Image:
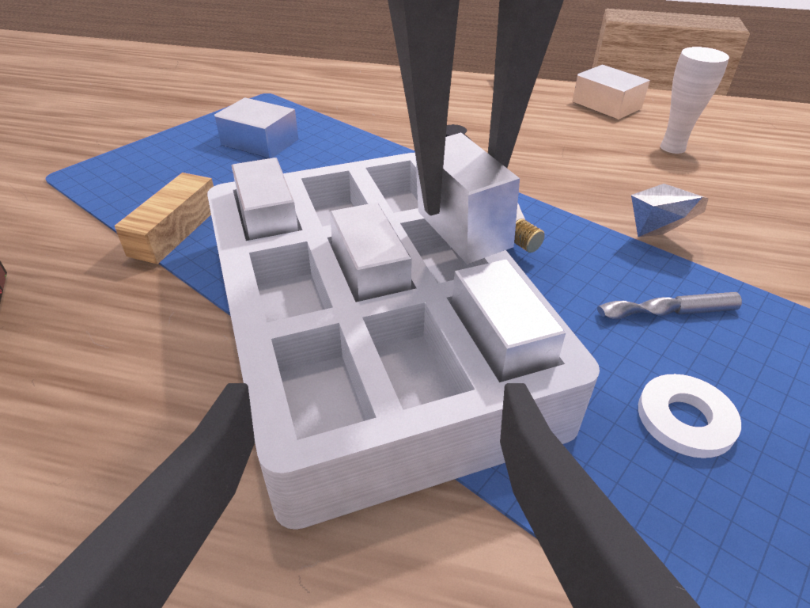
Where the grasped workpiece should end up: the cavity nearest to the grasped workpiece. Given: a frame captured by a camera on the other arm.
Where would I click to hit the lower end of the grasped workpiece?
[463, 230]
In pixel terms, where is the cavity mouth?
[444, 245]
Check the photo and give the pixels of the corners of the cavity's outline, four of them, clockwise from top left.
[399, 223], [450, 213], [494, 270], [437, 283]
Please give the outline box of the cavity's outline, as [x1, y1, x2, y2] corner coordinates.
[399, 213, 494, 283]
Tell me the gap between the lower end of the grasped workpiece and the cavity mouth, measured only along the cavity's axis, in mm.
11 mm
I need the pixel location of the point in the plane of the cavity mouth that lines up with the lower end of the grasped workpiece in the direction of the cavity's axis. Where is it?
[462, 247]
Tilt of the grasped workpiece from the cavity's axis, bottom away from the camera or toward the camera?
Away
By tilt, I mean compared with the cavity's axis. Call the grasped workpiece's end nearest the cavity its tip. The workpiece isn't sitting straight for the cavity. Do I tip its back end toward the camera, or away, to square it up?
Away
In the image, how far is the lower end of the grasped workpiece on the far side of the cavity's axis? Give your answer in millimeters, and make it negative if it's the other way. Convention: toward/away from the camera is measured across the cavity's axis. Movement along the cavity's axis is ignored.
0
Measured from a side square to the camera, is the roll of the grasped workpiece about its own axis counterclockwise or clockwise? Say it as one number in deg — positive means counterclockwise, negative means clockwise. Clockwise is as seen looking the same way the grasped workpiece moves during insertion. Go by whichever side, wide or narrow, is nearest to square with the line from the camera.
31
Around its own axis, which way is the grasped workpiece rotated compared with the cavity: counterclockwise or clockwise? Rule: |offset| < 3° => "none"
Counterclockwise
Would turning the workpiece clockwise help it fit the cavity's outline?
Yes.
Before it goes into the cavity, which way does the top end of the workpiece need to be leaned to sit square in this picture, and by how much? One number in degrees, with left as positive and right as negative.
-4°
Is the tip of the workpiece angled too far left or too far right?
Too far right
